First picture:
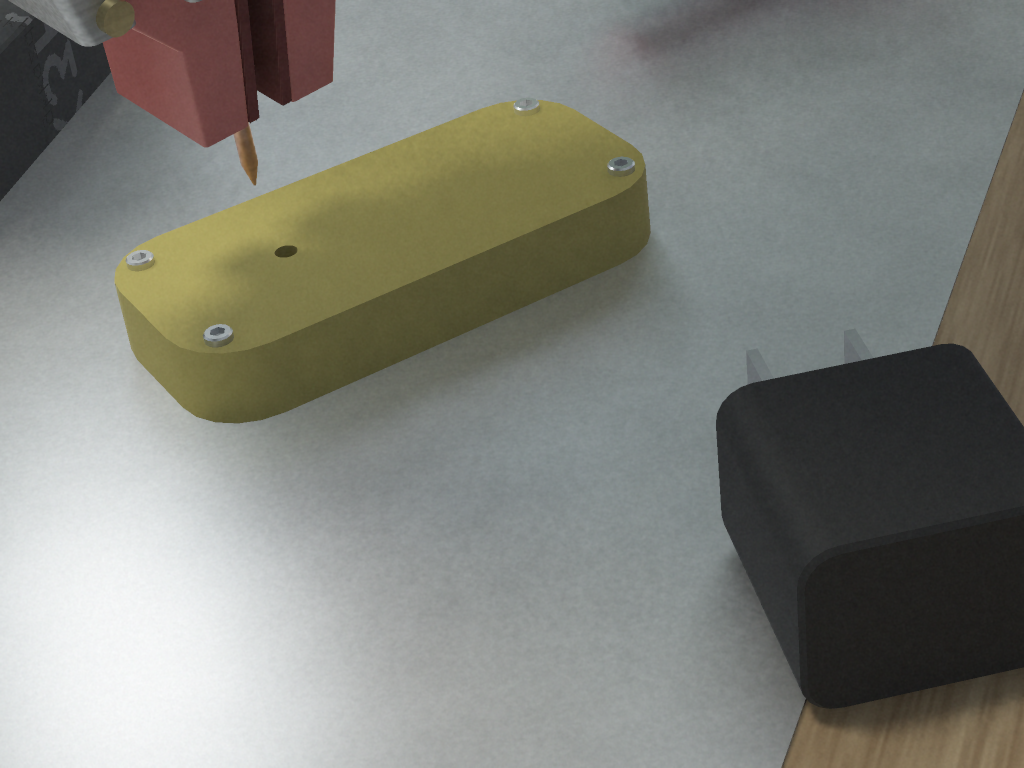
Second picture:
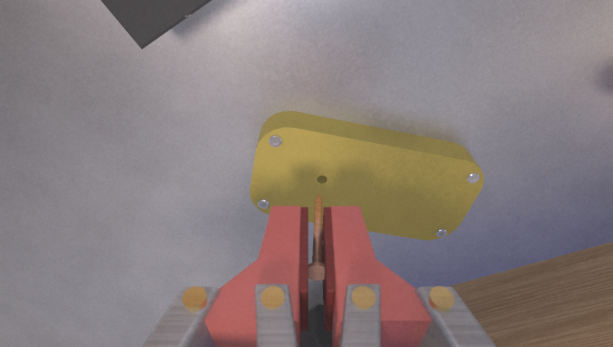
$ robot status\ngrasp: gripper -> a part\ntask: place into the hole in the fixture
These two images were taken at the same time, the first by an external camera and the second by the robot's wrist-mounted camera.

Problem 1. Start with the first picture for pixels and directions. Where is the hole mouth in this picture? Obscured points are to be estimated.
[286, 251]

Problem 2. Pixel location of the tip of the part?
[254, 184]

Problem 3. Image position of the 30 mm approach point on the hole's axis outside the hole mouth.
[249, 61]

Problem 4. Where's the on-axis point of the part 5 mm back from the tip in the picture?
[247, 154]

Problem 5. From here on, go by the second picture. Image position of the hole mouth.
[322, 179]

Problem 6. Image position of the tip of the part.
[318, 193]

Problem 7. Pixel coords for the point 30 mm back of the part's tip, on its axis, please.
[317, 271]

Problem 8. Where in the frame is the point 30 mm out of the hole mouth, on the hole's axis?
[326, 245]

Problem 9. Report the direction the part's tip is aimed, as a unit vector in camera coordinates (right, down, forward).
[0.04, -0.57, 0.82]

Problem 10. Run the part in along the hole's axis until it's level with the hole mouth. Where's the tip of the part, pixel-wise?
[318, 173]

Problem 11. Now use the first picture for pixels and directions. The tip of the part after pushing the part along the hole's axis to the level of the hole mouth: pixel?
[268, 250]

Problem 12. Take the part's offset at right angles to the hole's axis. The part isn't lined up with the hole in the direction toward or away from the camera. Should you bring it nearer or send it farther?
Nearer

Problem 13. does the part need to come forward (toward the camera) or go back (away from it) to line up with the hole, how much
forward, 1.2 mm

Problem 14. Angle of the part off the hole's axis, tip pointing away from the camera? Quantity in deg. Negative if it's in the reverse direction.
1.5

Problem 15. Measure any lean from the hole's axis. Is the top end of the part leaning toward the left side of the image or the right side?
Left side

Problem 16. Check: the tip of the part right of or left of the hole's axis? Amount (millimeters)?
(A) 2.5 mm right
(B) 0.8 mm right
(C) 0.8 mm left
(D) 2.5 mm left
D

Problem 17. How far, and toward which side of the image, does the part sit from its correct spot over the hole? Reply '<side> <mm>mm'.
left 2.5mm
